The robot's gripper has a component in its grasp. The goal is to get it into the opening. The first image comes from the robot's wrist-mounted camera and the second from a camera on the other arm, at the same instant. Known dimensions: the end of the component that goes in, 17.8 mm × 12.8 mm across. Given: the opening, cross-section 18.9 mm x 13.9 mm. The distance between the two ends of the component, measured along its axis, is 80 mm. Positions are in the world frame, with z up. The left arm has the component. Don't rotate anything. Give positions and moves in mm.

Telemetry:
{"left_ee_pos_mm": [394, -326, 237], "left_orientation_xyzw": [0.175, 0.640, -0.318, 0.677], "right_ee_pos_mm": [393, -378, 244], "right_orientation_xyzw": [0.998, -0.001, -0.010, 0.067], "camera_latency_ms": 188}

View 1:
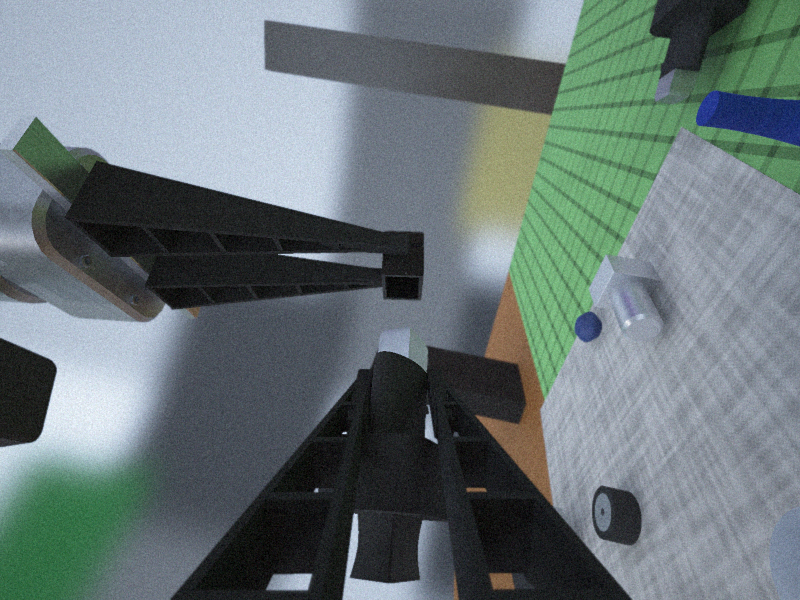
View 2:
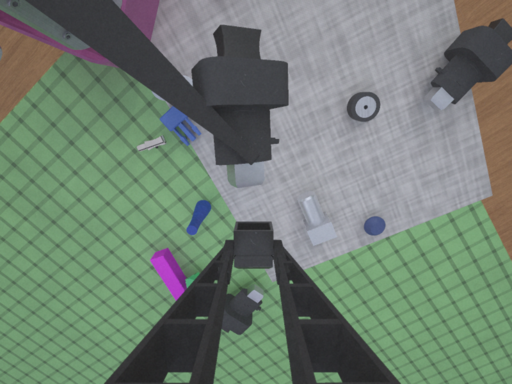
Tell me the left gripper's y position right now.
-326 mm
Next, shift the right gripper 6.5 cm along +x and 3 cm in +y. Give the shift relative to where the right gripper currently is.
[65, 30, 0]
